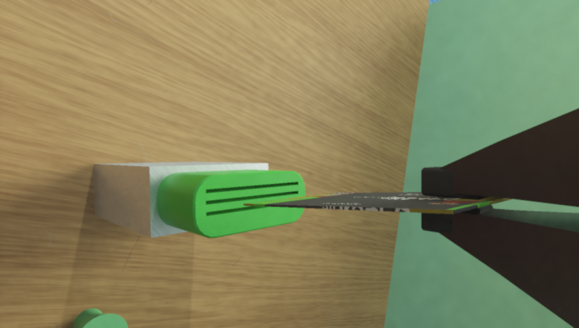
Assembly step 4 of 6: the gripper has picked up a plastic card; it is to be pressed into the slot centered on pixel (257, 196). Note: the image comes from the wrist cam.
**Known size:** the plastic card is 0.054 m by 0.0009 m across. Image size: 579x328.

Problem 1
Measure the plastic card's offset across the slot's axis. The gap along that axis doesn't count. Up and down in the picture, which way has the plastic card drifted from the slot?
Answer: Up
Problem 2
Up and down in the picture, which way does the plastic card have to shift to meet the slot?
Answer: Down
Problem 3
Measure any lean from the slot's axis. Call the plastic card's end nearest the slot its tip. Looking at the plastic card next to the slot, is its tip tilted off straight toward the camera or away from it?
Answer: Its tip is tilted off away from the camera.
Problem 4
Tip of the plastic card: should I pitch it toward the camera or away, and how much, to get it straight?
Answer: Toward, 5°
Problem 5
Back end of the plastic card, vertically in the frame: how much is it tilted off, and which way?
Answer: 4°, up
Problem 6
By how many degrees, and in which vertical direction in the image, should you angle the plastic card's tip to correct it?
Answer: 4° up
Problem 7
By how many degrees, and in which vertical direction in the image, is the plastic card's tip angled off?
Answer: 4° down
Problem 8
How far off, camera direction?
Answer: 7 mm too far from the camera.
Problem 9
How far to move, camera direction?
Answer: 7 mm toward the camera.
